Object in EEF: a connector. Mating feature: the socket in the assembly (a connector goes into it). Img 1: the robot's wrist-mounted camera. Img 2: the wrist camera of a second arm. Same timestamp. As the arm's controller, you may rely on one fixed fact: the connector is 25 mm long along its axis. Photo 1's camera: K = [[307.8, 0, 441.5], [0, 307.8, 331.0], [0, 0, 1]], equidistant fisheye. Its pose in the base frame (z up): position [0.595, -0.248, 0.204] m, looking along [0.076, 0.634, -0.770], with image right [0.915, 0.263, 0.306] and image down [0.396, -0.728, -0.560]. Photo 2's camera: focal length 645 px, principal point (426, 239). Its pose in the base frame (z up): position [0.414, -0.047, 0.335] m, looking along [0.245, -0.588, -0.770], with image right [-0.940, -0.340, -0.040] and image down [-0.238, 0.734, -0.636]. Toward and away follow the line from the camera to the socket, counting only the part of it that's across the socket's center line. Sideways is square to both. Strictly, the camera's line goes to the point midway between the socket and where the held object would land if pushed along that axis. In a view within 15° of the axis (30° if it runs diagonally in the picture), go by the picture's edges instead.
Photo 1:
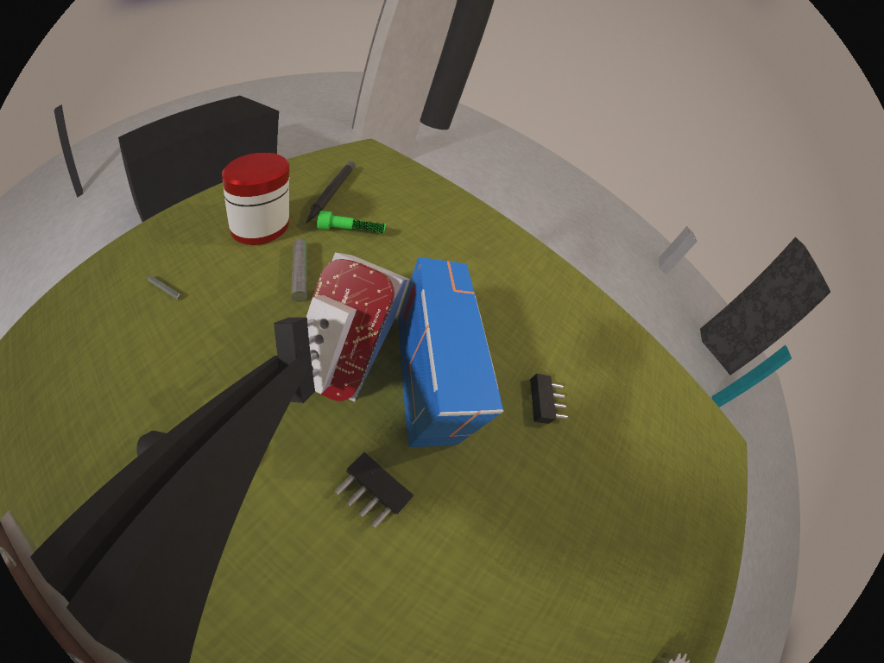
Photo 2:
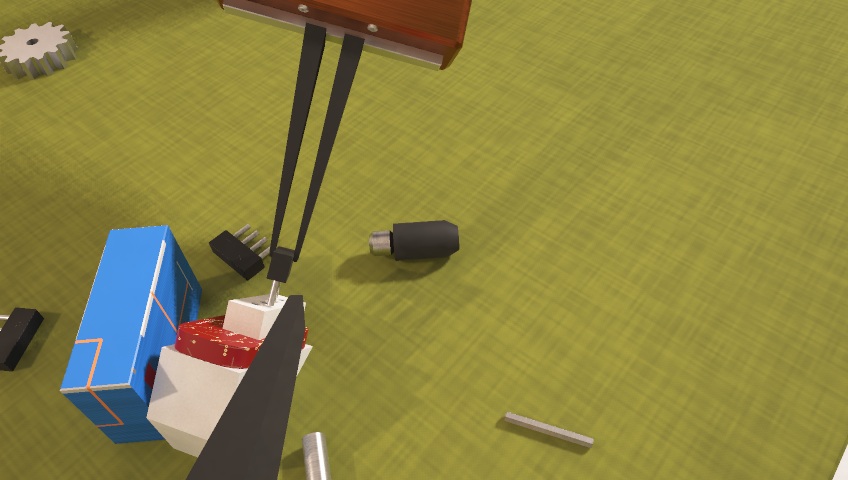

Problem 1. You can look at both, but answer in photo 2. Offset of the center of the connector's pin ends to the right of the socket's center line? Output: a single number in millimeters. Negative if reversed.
+1

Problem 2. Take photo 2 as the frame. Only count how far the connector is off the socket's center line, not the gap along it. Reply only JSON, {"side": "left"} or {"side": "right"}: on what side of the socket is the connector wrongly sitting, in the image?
{"side": "right"}

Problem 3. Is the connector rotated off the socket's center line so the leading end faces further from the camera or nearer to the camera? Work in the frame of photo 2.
nearer

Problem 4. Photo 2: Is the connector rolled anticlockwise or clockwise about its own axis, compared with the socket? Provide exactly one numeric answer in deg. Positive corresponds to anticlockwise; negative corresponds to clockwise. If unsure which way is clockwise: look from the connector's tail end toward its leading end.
+23.8
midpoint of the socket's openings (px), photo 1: (316, 347)
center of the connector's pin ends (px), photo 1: (313, 347)
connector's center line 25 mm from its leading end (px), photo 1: (288, 364)
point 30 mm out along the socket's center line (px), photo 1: (286, 366)
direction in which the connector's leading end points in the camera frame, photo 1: [0.03, -0.22, 0.98]
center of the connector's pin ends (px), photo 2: (272, 301)
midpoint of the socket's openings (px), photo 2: (269, 301)
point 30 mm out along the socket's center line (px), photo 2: (283, 241)
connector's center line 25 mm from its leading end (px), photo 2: (285, 251)
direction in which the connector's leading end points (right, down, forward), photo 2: [-0.26, 0.97, 0.02]
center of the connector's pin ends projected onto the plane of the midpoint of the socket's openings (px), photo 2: (271, 302)
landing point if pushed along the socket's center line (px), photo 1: (313, 347)

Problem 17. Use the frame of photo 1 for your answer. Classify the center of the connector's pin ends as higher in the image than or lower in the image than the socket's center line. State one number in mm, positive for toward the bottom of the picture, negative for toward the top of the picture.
-1
